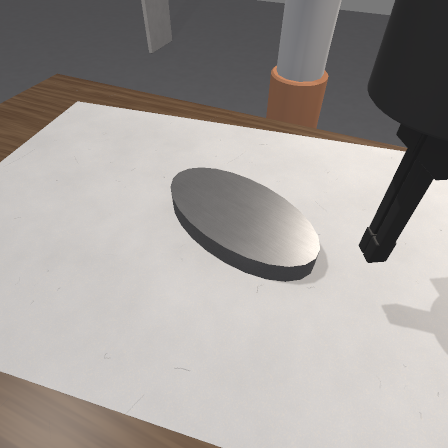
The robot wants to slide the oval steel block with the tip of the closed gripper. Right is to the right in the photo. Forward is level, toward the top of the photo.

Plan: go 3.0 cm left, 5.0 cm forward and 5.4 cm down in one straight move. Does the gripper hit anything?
Yes.
